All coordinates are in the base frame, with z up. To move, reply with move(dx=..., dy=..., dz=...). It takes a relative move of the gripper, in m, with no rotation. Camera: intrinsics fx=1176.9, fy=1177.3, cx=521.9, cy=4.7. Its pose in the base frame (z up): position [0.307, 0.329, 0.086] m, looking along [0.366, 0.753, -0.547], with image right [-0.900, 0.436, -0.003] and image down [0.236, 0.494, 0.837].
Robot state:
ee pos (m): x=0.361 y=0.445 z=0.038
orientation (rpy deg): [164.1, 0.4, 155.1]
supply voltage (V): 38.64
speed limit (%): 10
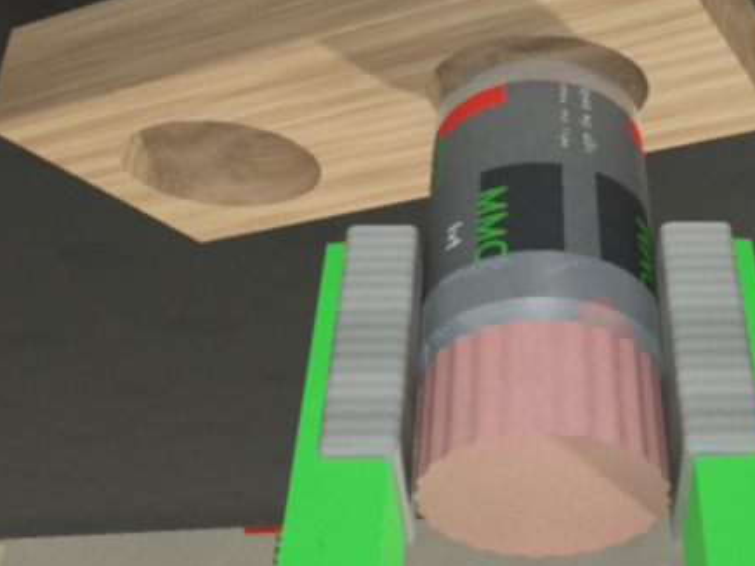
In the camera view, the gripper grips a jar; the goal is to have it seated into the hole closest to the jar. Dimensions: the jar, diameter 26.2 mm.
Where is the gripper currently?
x=0.361 y=0.445 z=0.038

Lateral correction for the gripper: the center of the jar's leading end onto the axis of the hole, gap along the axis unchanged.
move(dx=-0.001, dy=-0.001, dz=0.000)

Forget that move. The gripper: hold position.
move(dx=0.000, dy=0.000, dz=0.000)
